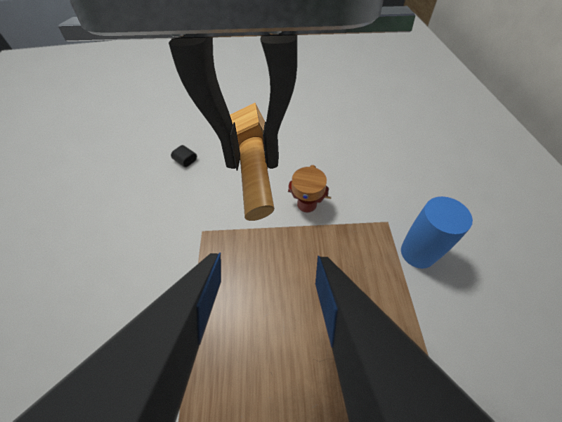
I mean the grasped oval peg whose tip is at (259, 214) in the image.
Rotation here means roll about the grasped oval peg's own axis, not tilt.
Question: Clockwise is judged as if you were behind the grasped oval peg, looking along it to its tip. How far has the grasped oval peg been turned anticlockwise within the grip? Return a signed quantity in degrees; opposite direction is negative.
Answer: -20.6

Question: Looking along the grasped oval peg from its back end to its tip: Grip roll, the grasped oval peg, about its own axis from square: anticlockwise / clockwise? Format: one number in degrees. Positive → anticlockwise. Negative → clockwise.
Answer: -20.6

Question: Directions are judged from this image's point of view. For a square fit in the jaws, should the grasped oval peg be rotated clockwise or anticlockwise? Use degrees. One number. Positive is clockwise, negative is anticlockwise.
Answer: 20.6

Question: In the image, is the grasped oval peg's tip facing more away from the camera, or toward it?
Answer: Toward
